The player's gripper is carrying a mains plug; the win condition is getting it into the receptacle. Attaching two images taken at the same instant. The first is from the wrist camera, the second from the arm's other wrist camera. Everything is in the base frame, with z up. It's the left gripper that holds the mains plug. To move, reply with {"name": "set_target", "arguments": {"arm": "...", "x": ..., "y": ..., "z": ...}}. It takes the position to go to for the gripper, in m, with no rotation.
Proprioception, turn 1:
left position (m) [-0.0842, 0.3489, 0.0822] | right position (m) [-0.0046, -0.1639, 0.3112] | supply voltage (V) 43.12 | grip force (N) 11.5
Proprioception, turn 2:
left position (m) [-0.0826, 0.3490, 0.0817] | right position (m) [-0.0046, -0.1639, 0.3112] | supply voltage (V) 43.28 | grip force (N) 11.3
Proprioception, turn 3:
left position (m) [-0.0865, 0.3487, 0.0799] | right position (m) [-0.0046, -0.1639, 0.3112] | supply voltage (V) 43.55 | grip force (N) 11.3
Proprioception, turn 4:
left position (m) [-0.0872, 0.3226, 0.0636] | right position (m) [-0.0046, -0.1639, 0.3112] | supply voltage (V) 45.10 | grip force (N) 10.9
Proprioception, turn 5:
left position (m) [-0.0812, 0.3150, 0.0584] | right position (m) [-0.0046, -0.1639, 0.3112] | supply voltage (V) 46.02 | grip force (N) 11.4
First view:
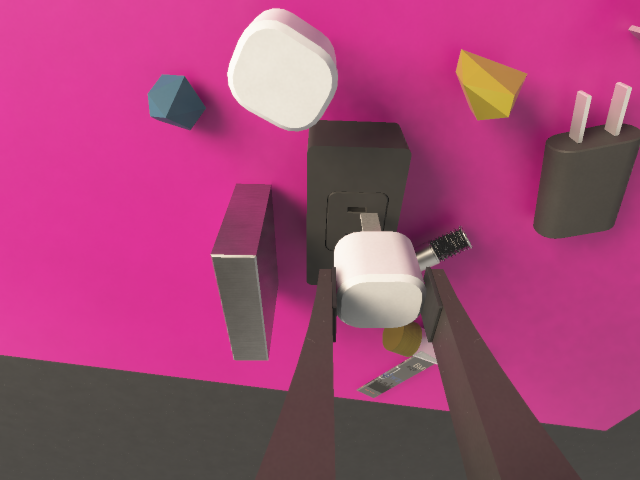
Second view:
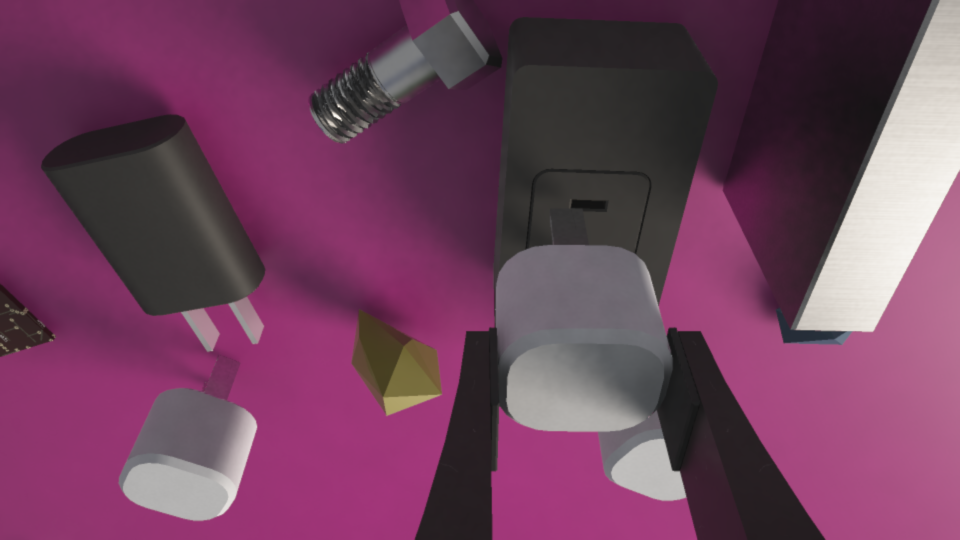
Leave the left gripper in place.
{"name": "set_target", "arguments": {"arm": "left", "x": -0.0812, "y": 0.3150, "z": 0.0584}}
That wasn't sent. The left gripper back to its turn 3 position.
{"name": "set_target", "arguments": {"arm": "left", "x": -0.0865, "y": 0.3487, "z": 0.0799}}
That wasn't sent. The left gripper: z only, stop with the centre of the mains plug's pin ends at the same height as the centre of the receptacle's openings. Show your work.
Now at [-0.0812, 0.3150, 0.0584]
Move by [0.0000, 0.0000, -0.0021]
x: -0.0812 + 0.0000 = -0.0812
y: 0.3150 + 0.0000 = 0.3150
z: 0.0584 - 0.0021 = 0.0563
Answer: {"name": "set_target", "arguments": {"arm": "left", "x": -0.0812, "y": 0.3150, "z": 0.0563}}
